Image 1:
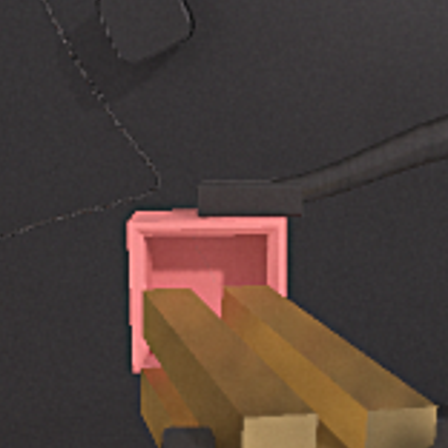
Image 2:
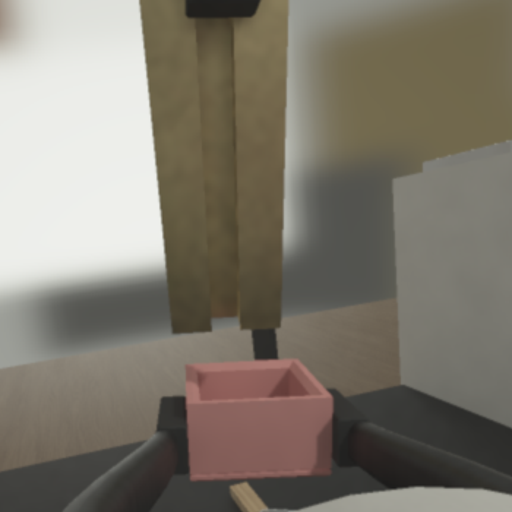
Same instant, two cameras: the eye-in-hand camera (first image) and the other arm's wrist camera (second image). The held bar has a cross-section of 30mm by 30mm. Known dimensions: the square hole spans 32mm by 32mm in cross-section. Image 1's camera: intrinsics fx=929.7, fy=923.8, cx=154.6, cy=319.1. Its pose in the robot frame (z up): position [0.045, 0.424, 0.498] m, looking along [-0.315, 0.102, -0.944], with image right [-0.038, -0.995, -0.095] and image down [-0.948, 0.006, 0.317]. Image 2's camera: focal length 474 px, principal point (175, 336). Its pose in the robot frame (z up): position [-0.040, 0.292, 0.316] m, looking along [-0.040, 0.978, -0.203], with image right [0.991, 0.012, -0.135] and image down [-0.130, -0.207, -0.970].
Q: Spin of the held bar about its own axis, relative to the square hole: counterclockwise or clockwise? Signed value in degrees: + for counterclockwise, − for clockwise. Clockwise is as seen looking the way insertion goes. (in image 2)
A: -2

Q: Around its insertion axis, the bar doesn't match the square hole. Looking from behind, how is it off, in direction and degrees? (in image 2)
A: Clockwise by 2°

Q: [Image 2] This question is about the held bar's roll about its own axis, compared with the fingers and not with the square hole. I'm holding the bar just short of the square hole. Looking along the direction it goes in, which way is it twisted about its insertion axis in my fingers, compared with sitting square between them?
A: Clockwise

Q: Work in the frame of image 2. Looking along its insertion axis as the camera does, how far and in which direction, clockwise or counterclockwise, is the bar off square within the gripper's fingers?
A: It's 2° clockwise off square in the fingers.

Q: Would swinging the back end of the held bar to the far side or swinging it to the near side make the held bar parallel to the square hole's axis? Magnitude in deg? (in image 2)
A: 16 deg to the far side

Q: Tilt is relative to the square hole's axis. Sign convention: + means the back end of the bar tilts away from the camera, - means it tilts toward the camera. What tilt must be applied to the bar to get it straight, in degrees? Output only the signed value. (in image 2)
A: +16

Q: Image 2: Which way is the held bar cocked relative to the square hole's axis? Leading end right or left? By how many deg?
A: 0 deg
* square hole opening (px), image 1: (207, 297)
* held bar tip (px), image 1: (204, 349)
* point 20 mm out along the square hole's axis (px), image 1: (204, 315)
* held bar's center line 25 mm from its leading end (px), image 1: (232, 383)
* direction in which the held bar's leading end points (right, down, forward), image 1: [-0.19, -0.26, 0.95]
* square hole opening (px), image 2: (249, 378)
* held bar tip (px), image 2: (223, 308)
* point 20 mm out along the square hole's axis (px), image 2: (247, 315)
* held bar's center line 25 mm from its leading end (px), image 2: (219, 227)
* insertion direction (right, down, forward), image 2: [0.05, 0.97, 0.22]
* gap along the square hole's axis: 22.8 mm
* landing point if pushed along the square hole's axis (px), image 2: (225, 379)
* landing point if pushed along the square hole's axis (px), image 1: (207, 325)

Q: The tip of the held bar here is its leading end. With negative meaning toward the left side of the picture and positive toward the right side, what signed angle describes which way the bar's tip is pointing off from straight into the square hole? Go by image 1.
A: -16°

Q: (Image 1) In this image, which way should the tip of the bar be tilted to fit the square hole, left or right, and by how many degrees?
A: Right, 16 degrees
